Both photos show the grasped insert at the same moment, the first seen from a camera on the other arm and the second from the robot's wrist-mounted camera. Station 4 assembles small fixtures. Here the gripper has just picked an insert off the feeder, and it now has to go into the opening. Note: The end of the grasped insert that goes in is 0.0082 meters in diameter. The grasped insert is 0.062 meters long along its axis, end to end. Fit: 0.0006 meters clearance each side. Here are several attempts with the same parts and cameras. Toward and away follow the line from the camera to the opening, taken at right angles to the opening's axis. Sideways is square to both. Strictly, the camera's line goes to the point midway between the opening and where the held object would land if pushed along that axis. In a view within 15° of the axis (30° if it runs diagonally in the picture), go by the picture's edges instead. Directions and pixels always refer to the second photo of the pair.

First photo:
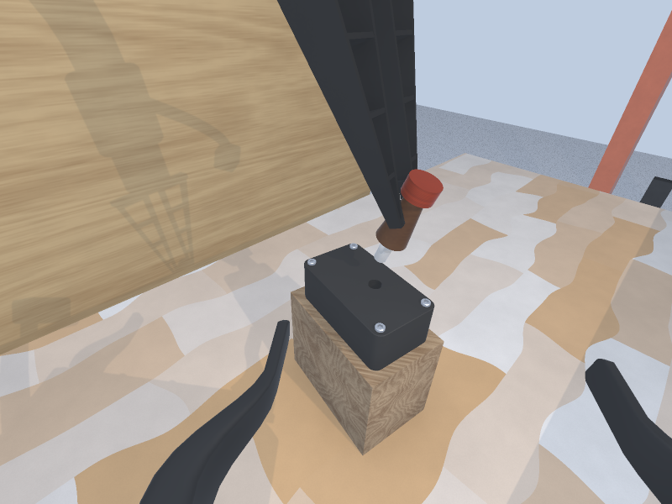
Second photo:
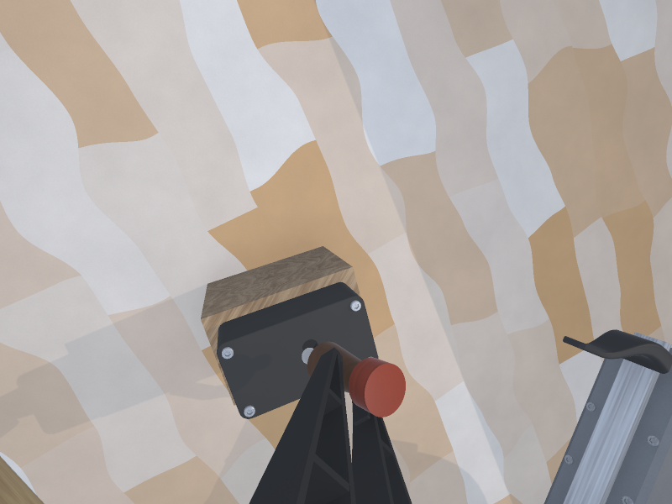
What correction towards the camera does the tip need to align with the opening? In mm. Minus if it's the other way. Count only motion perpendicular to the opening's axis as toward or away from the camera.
-5.3

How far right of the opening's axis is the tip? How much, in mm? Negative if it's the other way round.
-2.8
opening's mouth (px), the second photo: (310, 347)

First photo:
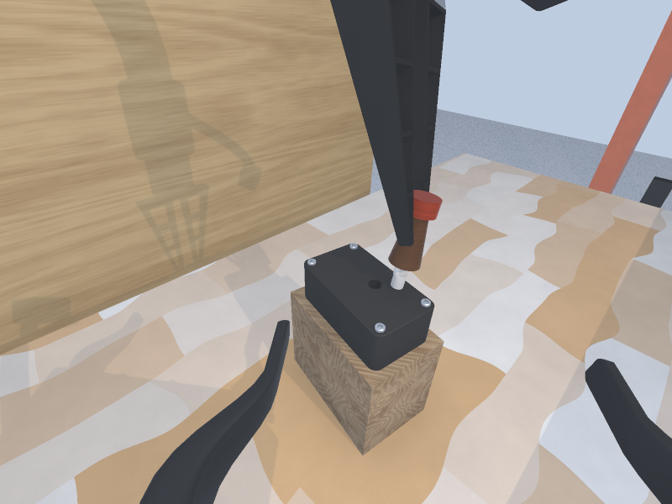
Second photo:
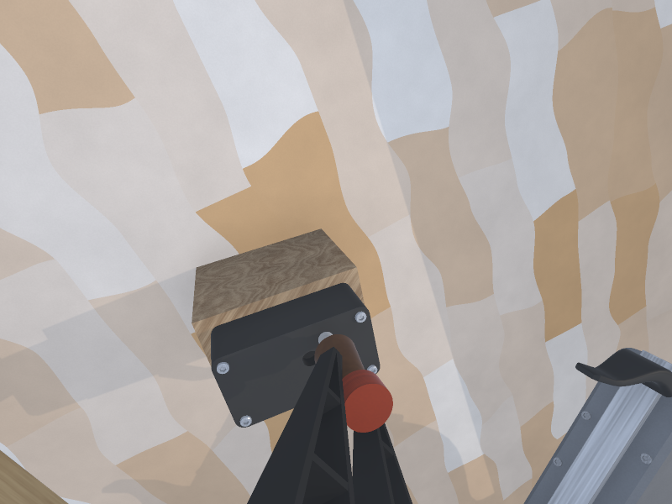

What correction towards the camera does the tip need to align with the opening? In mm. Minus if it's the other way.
-8.3

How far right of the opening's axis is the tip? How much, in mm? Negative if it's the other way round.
11.1
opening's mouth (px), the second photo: (311, 358)
